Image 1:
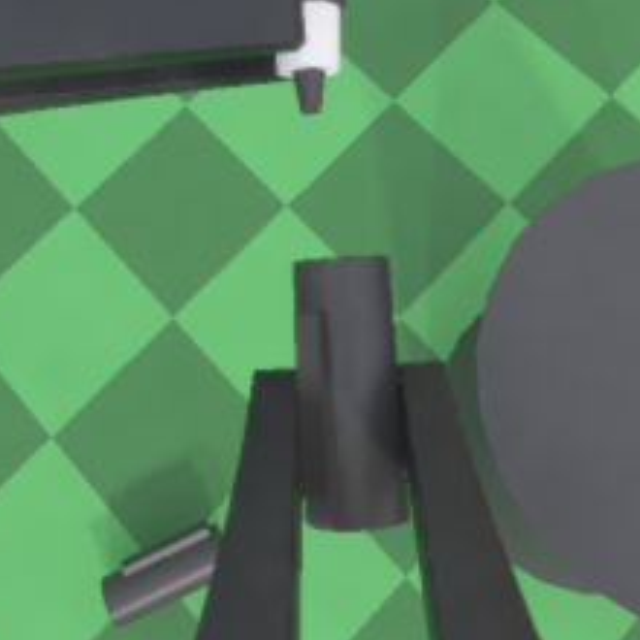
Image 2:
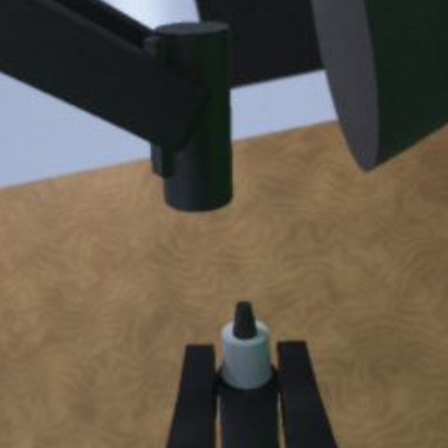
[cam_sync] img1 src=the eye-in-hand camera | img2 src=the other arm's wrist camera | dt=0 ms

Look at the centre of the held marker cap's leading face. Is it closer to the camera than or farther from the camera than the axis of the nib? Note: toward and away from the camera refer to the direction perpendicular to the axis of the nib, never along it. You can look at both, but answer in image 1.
closer

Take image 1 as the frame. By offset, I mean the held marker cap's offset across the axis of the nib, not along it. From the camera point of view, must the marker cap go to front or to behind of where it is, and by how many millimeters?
To behind, 8.5 mm

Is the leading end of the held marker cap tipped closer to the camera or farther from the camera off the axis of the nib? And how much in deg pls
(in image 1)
1.4 degrees closer

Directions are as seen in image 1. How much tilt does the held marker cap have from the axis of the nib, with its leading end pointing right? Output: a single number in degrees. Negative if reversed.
-0.5
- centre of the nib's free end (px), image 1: [310, 112]
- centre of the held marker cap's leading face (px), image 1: [340, 258]
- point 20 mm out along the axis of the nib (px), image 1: [317, 235]
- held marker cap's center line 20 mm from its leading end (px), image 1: [349, 398]
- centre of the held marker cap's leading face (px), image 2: [198, 198]
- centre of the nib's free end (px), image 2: [243, 305]
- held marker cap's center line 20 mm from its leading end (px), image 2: [194, 108]
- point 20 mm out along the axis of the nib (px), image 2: [239, 222]
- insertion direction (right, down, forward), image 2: [0.06, 0.94, 0.32]
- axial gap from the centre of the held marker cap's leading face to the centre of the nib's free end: 0.0243 m
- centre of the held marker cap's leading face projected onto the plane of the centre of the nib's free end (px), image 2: [205, 298]
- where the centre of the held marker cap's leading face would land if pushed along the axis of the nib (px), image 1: [331, 100]

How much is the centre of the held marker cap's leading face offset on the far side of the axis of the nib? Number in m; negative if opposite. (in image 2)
0.0037

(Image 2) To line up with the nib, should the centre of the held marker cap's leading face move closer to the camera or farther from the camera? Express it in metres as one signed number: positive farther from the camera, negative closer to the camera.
-0.0037
